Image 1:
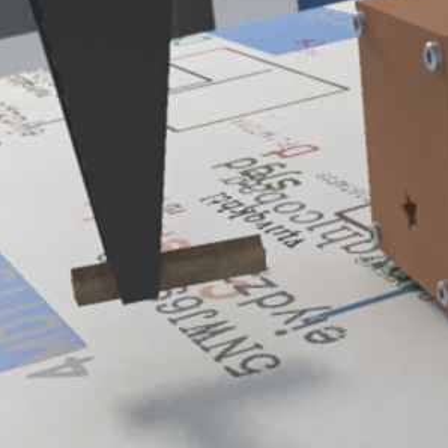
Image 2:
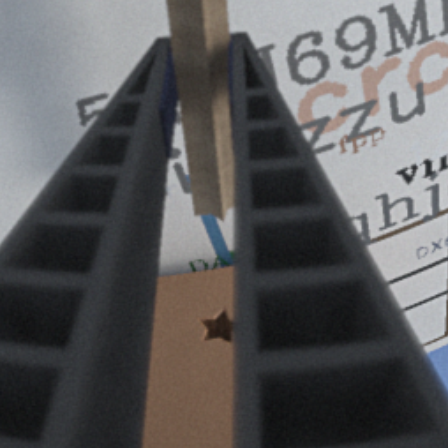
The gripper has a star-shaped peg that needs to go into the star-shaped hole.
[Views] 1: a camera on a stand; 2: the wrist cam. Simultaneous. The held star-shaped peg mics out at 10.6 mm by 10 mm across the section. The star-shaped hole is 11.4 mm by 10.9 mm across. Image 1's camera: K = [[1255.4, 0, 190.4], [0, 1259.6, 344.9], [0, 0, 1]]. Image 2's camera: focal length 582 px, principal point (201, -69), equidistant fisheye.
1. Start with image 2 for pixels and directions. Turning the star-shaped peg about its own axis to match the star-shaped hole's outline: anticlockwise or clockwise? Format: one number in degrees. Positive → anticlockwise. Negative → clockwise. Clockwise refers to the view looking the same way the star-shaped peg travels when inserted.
10
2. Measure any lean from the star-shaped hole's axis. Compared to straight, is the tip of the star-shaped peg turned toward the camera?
No
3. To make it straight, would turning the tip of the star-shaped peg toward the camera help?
Yes
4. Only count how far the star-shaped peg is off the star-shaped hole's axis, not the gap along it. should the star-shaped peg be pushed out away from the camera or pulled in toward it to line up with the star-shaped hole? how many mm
pulled in toward the camera, 4.0 mm
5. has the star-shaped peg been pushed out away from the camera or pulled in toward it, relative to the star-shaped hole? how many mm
pushed out away from the camera, 4.0 mm
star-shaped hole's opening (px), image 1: (409, 212)
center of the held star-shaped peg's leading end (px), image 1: (262, 253)
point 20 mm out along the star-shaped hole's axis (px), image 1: (341, 226)
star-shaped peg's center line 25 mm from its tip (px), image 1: (174, 269)
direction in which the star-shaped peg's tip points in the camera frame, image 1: [0.97, -0.19, 0.17]
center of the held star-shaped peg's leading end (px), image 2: (215, 205)
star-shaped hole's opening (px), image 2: (220, 326)
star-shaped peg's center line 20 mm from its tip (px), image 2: (208, 136)
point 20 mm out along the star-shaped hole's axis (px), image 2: (214, 282)
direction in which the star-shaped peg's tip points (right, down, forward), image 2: [0.09, 0.94, 0.33]
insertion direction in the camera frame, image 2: [0.09, 0.95, 0.30]
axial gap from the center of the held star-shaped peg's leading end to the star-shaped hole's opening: 42.4 mm
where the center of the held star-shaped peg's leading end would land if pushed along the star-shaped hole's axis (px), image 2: (227, 313)
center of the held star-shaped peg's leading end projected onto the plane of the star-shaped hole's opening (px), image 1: (407, 222)
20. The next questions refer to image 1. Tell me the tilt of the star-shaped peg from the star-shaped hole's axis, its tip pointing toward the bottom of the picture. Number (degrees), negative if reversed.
1
